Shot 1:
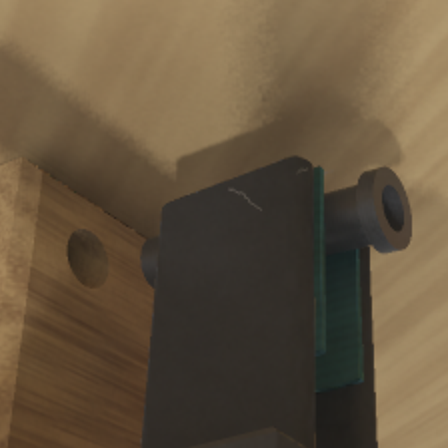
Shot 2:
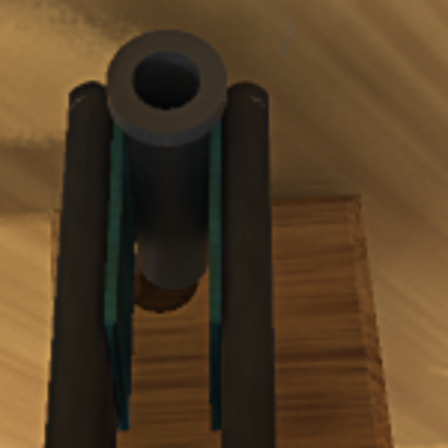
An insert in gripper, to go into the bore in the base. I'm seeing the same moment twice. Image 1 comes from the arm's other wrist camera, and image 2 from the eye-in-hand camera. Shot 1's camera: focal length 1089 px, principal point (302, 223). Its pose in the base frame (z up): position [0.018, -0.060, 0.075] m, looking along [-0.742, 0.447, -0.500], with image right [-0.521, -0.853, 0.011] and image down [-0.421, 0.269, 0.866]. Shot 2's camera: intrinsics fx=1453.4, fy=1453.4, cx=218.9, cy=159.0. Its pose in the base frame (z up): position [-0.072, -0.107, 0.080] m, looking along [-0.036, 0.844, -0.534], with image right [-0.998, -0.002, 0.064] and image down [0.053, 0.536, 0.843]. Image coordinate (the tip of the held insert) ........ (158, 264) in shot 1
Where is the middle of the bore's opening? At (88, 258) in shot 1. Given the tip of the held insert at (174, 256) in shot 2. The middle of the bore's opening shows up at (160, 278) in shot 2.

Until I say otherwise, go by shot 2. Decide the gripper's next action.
Tilt the insert's rear end 4° away from the camera, pivoting on its leading end. Shift the insert 1 mm left and 3 mm away from the camera. Then slide it straight in.

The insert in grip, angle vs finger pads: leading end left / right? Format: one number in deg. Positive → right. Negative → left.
-1
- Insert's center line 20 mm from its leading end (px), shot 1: (299, 230)
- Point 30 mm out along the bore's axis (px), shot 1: (291, 191)
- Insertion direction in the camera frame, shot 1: [-0.85, 0.27, 0.45]
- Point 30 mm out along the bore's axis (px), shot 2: (149, 112)
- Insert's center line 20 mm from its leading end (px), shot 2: (169, 155)
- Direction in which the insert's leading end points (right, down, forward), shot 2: [-0.01, 0.48, 0.88]
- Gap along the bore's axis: 10 mm
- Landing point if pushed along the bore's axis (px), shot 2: (176, 304)
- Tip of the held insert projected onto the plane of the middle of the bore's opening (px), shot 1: (94, 284)
